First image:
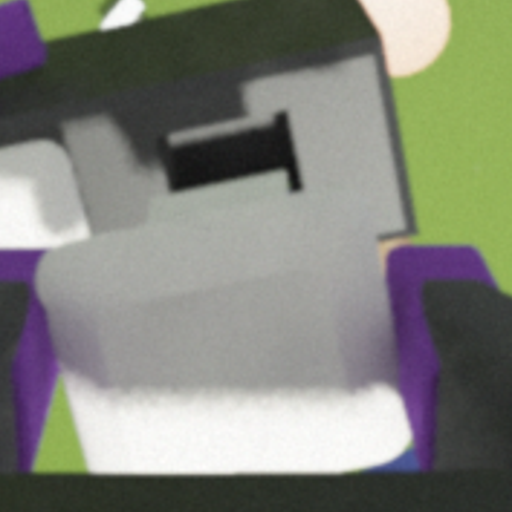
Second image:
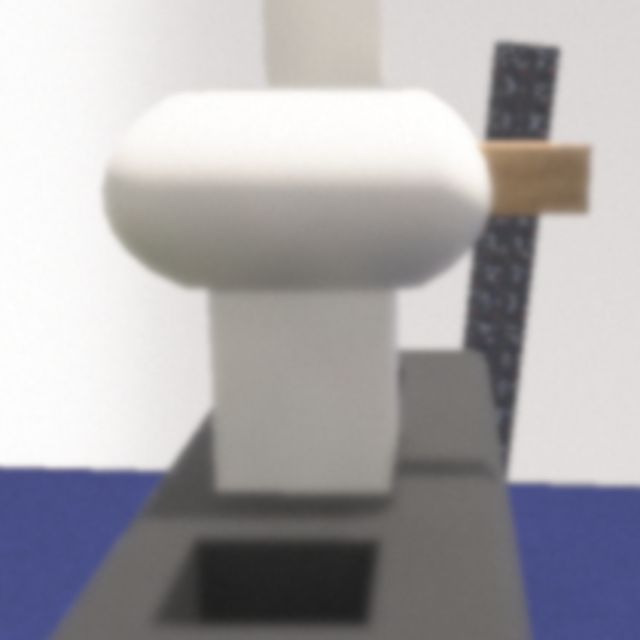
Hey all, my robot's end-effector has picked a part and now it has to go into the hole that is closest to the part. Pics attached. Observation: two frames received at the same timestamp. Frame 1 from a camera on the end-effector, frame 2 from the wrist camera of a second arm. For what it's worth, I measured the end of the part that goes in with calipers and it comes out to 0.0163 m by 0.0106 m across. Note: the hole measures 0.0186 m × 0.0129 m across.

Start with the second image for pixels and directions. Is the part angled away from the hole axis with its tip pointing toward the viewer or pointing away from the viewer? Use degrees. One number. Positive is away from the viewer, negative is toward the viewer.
0
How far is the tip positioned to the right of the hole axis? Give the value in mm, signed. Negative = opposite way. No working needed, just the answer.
-0.6
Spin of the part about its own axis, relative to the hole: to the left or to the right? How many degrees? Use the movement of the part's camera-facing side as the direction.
0°
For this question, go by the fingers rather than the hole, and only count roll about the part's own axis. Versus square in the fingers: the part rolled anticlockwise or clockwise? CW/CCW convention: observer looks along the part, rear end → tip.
Anticlockwise
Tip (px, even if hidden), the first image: (227, 224)
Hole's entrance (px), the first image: (231, 167)
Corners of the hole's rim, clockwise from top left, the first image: (155, 137), (287, 109), (306, 197), (176, 224)
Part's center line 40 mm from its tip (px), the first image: (228, 346)
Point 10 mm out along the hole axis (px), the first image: (231, 187)
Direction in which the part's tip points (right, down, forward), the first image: [-0.02, -0.38, 0.92]
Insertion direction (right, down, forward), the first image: [-0.02, -0.38, 0.92]
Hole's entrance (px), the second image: (339, 383)
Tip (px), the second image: (328, 86)
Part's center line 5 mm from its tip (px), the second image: (327, 28)
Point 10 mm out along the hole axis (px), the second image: (337, 283)
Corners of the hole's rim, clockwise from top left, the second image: (286, 367), (403, 367), (399, 400), (268, 400)
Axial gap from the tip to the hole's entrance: 28.2 mm
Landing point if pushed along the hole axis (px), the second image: (334, 384)
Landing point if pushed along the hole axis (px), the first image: (226, 165)
